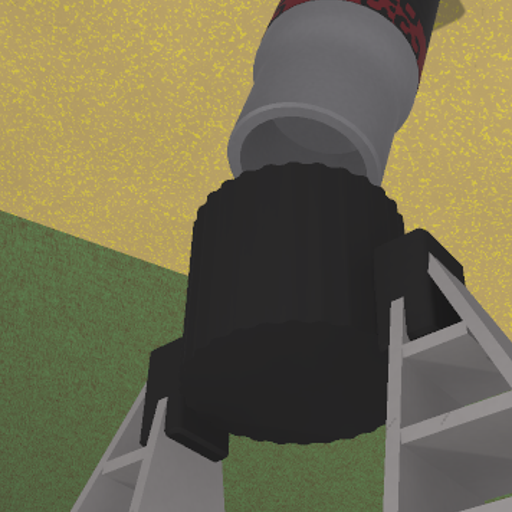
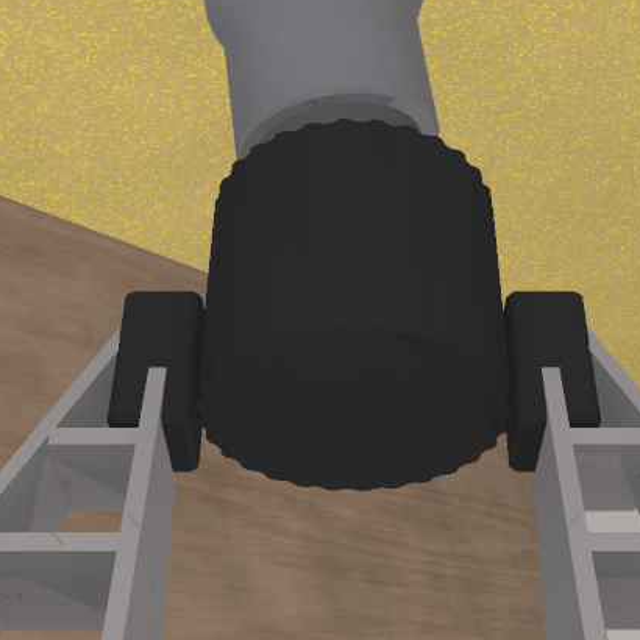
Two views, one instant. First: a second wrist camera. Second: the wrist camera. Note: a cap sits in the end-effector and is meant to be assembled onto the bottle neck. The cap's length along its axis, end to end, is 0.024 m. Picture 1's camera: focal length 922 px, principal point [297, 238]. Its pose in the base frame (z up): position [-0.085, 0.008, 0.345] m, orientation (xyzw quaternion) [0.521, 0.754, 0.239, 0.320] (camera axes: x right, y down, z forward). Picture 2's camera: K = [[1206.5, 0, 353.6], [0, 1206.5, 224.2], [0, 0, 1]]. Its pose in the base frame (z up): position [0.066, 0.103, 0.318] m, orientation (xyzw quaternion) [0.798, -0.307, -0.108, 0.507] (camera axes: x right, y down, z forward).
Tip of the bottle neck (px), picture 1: [302, 169]
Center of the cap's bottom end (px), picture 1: [298, 235]
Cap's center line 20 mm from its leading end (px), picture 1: [299, 362]
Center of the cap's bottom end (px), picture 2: [353, 216]
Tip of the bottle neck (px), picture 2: [338, 149]
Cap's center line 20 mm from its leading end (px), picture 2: [353, 382]
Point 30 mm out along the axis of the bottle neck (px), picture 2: [379, 409]
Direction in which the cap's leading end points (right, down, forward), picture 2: [0.00, -0.77, 0.64]
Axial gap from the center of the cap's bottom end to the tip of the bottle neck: 10 mm
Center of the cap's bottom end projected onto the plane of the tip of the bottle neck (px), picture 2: [340, 132]
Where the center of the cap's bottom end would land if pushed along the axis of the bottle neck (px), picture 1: [315, 186]
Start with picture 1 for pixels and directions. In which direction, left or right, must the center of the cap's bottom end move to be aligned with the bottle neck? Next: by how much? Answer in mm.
Left, 2 mm
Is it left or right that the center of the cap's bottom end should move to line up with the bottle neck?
Left
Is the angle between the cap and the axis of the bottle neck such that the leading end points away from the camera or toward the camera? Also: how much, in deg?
Toward, 1°
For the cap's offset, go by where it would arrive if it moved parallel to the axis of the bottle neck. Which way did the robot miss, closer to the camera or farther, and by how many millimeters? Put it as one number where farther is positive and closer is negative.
+2 mm
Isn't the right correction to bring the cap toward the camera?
Yes
